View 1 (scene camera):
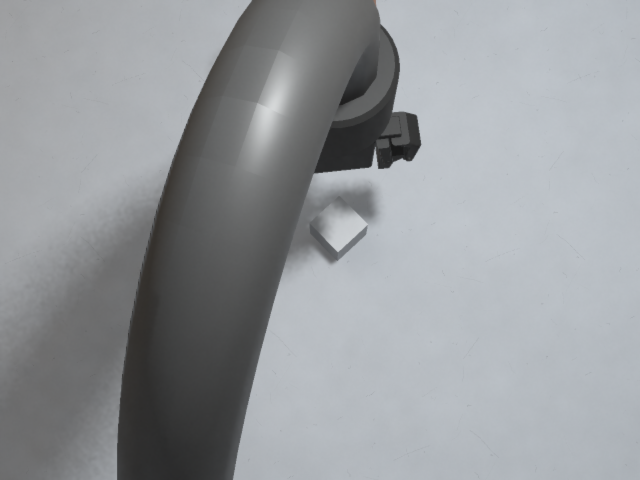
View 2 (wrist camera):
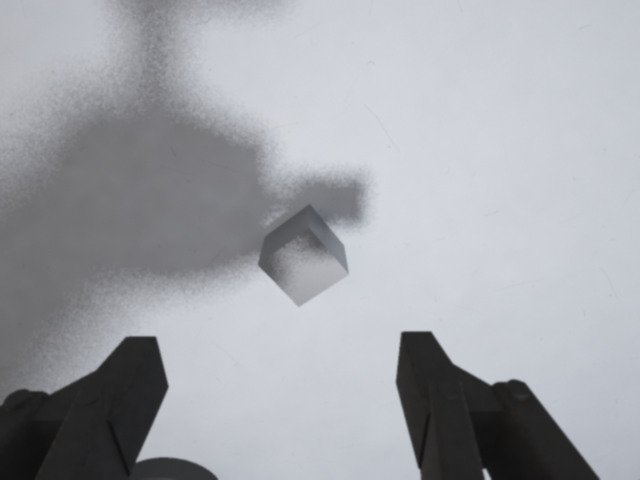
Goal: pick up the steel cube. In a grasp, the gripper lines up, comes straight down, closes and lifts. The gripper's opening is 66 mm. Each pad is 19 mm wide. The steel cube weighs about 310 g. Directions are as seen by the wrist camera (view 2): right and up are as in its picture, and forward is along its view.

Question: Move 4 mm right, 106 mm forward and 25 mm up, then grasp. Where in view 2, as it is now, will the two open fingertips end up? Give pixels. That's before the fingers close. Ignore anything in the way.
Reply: [247, 257] and [365, 256]

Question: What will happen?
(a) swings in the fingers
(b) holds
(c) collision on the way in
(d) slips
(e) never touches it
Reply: b
